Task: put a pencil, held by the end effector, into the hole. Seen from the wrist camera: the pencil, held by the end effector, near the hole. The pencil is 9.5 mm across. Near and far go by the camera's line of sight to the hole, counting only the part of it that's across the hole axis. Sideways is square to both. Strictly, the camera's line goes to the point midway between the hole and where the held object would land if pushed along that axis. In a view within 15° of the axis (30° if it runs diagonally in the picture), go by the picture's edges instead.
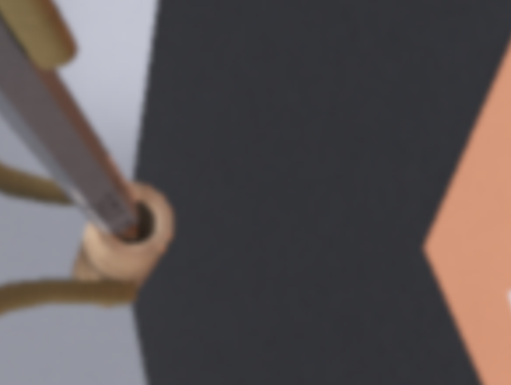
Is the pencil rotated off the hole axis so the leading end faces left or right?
right
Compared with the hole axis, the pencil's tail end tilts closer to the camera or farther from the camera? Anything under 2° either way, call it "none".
closer
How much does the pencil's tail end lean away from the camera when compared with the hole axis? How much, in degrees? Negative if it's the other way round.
-9
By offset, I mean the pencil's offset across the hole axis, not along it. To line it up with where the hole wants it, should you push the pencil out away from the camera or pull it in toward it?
Push out
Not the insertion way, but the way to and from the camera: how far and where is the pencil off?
5 mm too close to the camera
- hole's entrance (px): [133, 220]
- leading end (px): [134, 237]
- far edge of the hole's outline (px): [144, 200]
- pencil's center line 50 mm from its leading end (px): [70, 151]
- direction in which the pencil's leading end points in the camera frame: [-0.01, 0.15, 0.99]
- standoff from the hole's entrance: 6 mm
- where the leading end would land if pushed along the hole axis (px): [130, 245]
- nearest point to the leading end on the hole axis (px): [137, 212]
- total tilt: 19°
